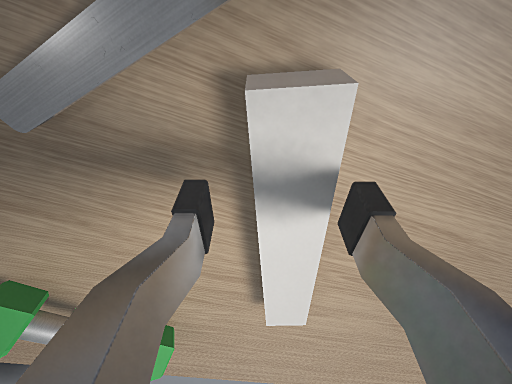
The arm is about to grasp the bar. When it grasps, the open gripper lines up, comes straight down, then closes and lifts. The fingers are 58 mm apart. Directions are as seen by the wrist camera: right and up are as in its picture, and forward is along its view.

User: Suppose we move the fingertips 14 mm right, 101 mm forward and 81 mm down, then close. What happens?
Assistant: It's held firmly, and lifts cleanly.

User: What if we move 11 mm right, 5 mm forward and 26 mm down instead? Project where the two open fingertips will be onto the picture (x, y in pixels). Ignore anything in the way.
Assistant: [237, 258] and [362, 259]

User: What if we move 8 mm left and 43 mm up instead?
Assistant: [193, 105] and [325, 106]

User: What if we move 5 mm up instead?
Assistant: [211, 192] and [343, 194]
